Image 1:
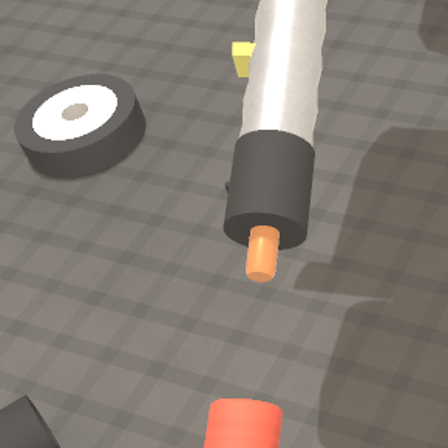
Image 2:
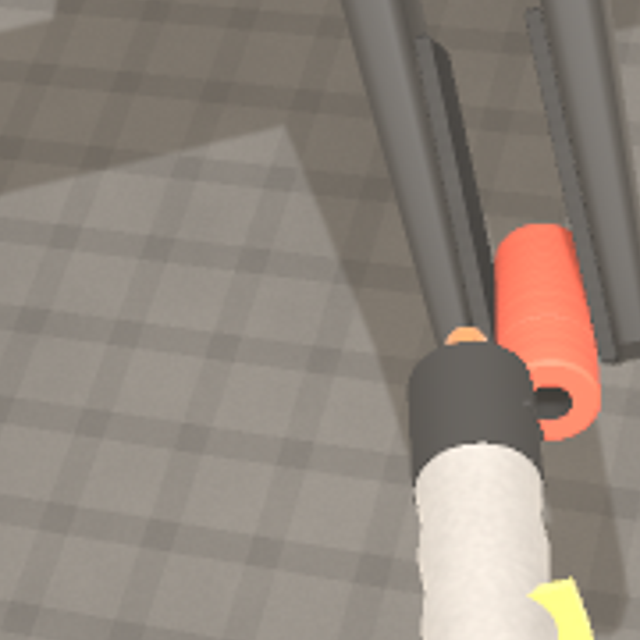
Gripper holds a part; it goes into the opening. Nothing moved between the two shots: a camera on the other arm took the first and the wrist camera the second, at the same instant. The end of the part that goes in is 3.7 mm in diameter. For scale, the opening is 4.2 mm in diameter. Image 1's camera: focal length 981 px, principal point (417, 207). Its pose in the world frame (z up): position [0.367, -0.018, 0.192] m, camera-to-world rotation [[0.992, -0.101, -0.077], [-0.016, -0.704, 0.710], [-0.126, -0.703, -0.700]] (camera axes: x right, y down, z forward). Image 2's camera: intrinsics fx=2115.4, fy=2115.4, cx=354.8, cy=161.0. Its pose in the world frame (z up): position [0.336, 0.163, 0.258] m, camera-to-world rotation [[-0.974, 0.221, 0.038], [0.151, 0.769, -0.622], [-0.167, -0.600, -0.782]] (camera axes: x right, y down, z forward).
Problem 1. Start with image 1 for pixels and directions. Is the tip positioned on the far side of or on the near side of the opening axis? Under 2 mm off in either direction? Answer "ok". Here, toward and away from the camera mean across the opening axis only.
near side
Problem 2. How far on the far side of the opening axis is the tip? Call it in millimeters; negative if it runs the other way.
-18.4
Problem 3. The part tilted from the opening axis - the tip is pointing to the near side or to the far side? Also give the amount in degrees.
5.0 degrees to the near side
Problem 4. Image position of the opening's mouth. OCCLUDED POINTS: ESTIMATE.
(247, 406)
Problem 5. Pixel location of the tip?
(259, 276)
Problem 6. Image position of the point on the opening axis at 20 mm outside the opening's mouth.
(265, 267)
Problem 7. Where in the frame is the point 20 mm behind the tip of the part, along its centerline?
(276, 140)
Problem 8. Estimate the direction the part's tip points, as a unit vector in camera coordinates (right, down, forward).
[-0.04, 0.88, -0.47]
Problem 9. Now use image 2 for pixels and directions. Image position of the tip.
(466, 339)
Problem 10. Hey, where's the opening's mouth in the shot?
(549, 402)
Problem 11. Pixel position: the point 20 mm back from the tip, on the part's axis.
(479, 505)
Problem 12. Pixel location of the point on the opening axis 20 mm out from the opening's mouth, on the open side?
(558, 545)
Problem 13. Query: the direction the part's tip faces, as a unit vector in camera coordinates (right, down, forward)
[-0.01, -0.59, 0.81]
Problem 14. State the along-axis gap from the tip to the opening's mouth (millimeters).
12.3
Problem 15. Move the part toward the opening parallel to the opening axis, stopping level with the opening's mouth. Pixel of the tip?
(465, 259)
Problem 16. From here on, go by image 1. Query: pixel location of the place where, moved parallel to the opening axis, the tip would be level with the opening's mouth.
(246, 374)
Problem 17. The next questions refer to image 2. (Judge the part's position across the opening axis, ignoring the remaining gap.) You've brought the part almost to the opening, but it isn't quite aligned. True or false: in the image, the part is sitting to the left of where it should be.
True
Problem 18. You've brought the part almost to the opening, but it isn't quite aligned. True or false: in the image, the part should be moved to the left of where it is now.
False
